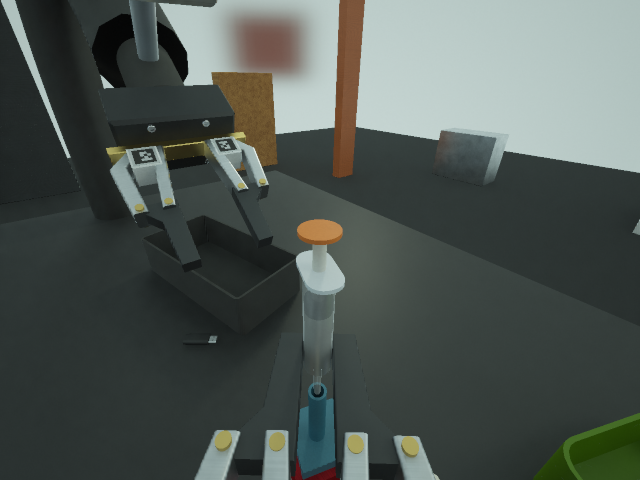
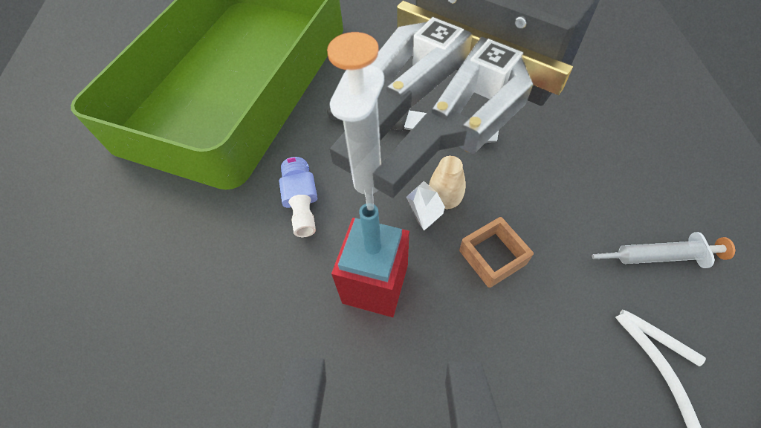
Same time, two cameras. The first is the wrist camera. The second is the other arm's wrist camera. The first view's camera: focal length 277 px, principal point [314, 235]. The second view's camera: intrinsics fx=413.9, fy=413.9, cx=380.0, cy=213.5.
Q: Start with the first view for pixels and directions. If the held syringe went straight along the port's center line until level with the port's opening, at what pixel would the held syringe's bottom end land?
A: [317, 393]

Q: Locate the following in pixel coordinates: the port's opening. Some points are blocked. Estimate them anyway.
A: [317, 391]

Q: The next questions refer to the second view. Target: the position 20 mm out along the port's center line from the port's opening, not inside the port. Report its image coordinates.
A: [365, 186]

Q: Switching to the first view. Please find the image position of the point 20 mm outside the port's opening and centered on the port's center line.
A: [318, 363]

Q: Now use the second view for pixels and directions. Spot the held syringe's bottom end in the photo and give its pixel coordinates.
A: [370, 207]

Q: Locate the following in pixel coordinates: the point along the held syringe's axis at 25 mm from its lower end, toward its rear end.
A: [366, 174]

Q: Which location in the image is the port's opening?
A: [368, 211]

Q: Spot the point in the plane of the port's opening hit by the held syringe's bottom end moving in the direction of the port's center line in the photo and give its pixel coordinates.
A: [370, 209]

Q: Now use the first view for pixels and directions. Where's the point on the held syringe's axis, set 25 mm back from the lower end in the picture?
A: [317, 355]

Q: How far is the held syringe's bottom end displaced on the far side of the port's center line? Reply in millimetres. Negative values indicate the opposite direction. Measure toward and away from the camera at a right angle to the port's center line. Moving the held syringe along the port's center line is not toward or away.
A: -1

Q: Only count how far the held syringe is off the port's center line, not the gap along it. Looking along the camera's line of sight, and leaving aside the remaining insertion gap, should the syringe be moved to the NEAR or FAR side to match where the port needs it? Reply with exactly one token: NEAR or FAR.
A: FAR

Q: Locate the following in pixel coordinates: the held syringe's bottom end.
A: [317, 391]
